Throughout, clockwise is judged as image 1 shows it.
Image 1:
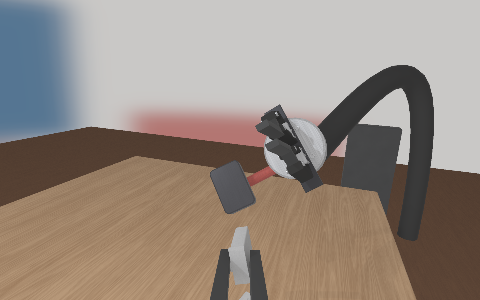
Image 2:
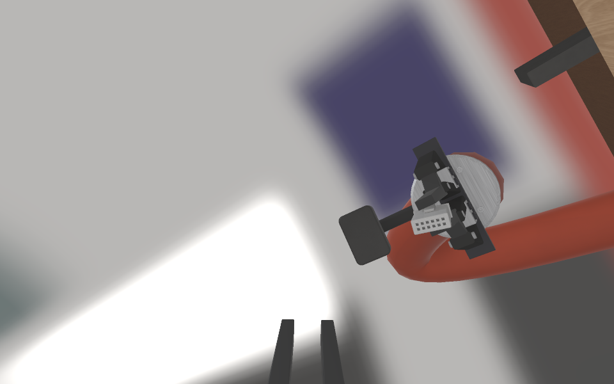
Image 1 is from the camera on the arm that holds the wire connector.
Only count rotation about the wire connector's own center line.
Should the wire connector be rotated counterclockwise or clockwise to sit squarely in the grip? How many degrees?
clockwise, 12°
